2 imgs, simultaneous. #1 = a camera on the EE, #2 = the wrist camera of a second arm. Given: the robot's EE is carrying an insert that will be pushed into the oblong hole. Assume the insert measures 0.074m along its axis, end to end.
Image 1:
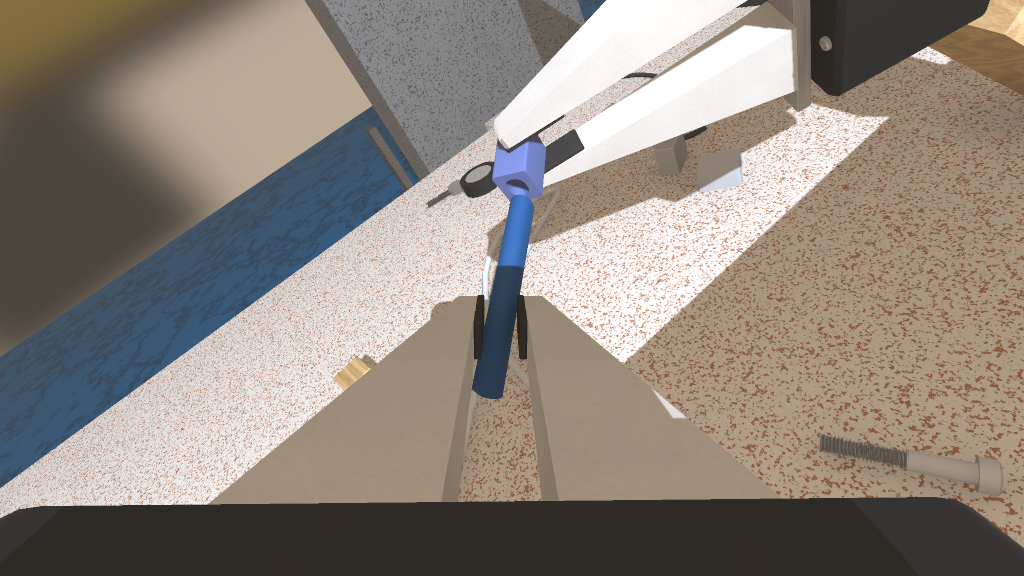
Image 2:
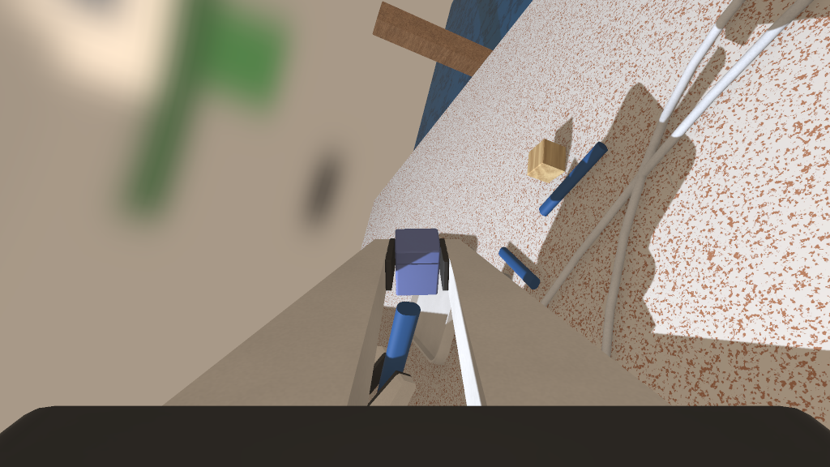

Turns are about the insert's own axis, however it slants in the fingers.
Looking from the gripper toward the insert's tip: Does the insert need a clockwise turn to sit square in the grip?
yes

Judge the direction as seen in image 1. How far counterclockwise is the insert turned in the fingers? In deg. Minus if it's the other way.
25.7
